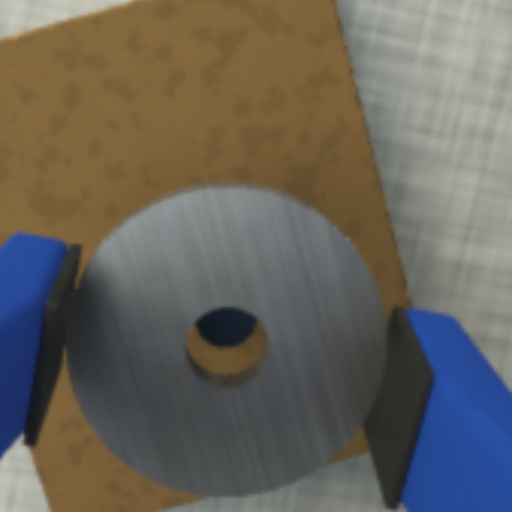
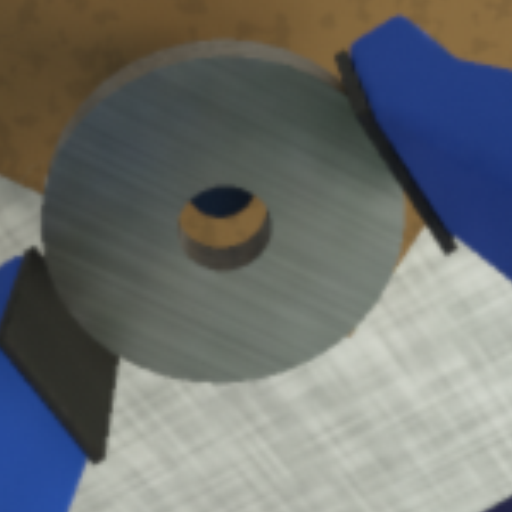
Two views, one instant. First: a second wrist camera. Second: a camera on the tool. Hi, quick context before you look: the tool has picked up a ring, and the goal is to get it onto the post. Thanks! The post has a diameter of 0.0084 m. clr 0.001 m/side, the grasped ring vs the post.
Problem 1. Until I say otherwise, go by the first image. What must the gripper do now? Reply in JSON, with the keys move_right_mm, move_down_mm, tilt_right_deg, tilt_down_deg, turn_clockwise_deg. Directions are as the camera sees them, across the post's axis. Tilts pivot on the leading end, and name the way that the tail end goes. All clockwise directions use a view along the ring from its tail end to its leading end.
{"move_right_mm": 0.1, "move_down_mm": -0.6, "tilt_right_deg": 0, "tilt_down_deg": 0, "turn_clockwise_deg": 0}
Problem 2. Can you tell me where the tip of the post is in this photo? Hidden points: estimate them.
(225, 317)
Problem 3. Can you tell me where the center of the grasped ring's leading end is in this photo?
(226, 335)
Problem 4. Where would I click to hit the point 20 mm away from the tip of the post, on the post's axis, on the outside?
(230, 359)
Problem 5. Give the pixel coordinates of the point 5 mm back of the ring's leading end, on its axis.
(227, 346)
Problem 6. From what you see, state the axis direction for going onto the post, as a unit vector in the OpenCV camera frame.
[-0.05, -0.24, 0.97]
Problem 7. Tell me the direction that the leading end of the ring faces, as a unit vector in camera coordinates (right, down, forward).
[-0.06, -0.24, 0.97]
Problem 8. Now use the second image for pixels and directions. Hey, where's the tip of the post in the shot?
(221, 186)
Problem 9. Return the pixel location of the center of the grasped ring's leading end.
(221, 206)
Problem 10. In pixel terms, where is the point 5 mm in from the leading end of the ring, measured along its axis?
(224, 226)
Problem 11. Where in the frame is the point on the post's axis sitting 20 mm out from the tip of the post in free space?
(232, 265)
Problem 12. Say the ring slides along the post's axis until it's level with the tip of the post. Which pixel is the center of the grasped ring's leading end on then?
(218, 182)
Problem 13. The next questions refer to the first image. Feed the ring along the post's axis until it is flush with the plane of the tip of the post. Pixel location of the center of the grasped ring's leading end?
(224, 322)
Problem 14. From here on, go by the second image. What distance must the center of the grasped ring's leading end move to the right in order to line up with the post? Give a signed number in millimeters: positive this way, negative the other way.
+0.3
